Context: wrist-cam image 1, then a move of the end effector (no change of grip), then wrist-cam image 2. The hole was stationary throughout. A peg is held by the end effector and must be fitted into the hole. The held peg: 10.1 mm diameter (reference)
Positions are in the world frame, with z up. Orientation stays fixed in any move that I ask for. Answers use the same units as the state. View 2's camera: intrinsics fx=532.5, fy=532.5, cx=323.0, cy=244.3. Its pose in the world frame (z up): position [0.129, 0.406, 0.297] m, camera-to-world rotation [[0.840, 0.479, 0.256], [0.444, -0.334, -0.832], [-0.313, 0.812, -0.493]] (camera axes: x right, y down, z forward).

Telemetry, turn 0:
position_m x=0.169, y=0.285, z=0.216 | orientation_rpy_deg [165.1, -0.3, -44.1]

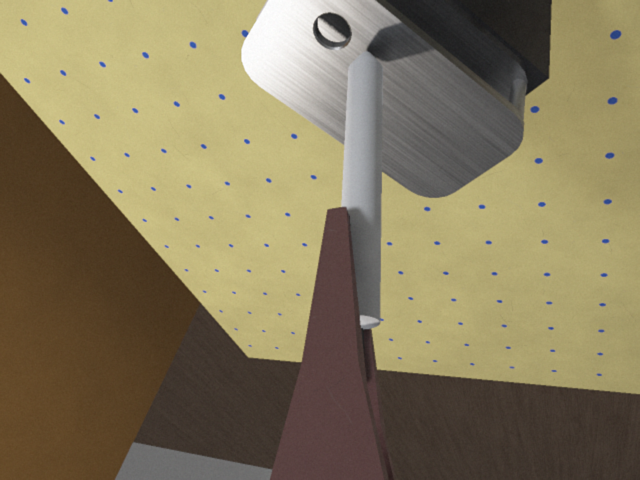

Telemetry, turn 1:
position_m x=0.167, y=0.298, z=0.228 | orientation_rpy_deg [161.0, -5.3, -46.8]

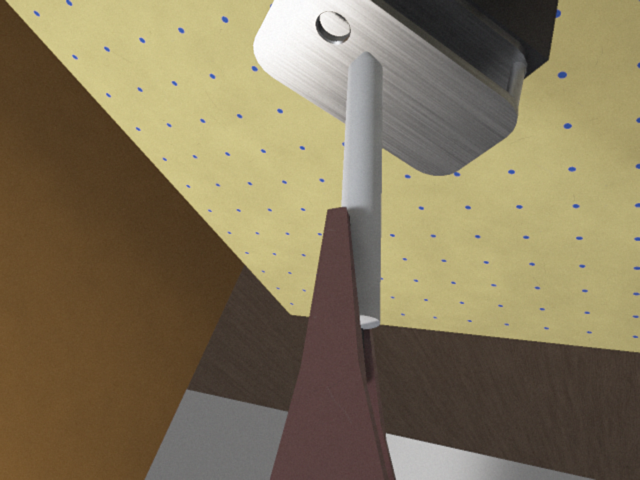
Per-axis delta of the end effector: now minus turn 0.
x=-0.002, y=0.013, z=0.012
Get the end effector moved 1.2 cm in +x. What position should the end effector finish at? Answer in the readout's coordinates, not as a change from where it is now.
x=0.179, y=0.298, z=0.228
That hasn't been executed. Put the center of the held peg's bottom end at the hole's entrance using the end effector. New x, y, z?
x=0.156, y=0.288, z=0.215
